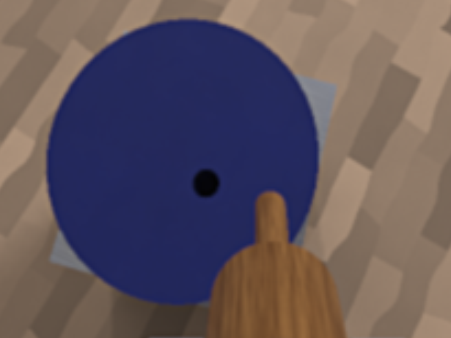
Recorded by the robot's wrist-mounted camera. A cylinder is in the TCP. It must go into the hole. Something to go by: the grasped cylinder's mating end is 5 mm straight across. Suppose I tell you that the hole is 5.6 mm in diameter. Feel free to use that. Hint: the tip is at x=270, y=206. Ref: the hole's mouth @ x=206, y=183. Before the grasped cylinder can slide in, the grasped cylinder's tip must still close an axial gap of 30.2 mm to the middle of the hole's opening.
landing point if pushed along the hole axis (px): x=269, y=212

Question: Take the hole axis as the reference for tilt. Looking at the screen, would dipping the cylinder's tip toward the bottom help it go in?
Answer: Yes

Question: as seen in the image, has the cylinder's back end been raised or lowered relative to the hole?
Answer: it's been lowered.
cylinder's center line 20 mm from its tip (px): x=272, y=261
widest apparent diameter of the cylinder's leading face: 30 px
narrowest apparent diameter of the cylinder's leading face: 30 px
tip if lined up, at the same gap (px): x=194, y=171

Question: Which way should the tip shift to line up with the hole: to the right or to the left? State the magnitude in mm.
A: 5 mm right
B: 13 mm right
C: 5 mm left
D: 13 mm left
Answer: D
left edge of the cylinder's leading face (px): x=255, y=206

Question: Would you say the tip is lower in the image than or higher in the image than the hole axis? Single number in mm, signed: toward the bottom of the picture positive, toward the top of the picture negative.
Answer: 5

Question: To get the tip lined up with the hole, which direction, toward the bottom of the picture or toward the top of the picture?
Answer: up
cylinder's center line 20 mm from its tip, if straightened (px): x=271, y=200
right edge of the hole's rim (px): x=219, y=183
